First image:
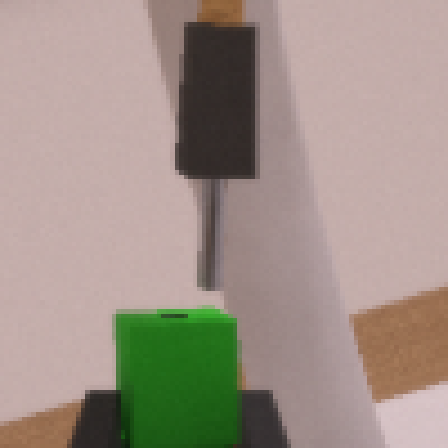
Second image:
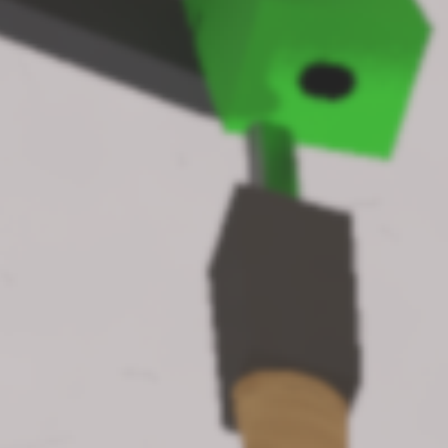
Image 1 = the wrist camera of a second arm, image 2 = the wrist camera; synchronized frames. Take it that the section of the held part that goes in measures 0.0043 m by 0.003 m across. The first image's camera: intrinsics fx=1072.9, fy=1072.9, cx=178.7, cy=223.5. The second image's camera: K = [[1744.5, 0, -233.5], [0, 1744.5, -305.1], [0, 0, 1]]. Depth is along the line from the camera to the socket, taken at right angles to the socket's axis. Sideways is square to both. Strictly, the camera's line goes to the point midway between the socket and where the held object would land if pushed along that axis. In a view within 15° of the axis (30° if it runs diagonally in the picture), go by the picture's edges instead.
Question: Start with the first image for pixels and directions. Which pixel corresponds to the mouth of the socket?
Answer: [173, 315]
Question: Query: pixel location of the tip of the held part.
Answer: [210, 287]
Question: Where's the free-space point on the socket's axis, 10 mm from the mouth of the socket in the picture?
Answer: [170, 236]
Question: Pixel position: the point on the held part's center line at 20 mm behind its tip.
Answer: [216, 122]
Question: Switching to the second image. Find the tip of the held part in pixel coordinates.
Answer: [270, 136]
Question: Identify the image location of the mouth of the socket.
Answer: [327, 81]
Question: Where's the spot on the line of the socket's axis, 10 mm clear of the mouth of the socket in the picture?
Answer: [356, 149]
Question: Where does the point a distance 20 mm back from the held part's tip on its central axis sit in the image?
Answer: [282, 293]
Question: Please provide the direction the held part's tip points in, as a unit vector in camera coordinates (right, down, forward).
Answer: [0.22, -0.34, 0.92]
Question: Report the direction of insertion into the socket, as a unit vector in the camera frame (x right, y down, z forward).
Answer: [0.07, -0.33, 0.94]
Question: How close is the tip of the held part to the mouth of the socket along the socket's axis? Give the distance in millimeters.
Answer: 4 mm
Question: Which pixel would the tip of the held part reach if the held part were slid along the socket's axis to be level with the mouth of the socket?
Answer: [261, 111]
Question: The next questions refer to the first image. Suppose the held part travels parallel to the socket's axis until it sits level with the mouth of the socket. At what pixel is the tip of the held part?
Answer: [211, 318]
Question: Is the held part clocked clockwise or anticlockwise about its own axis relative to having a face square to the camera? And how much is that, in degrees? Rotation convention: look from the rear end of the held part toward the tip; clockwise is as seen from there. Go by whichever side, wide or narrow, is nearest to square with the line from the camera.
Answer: Can't tell exactly from this view: somewhere between 4 degrees clockwise and 56 degrees anticlockwise. I'd look again from closer, or from another side.
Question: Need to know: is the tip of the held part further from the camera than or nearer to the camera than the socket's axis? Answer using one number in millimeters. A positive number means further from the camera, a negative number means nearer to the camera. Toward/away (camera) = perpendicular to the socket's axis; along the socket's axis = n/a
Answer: -4
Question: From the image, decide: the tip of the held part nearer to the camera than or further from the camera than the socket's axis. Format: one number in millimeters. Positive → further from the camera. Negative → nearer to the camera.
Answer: -4
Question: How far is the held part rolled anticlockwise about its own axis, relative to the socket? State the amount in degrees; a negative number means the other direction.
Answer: -1
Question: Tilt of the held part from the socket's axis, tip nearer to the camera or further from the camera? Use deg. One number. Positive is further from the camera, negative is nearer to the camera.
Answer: 8
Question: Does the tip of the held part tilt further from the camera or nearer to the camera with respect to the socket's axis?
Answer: Further
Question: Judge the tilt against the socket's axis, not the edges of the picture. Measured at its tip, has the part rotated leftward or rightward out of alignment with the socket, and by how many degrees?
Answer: Leftward, 4°
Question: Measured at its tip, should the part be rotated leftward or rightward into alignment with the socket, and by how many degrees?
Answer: Rightward, 4°
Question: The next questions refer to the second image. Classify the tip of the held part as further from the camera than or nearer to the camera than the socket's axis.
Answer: Further
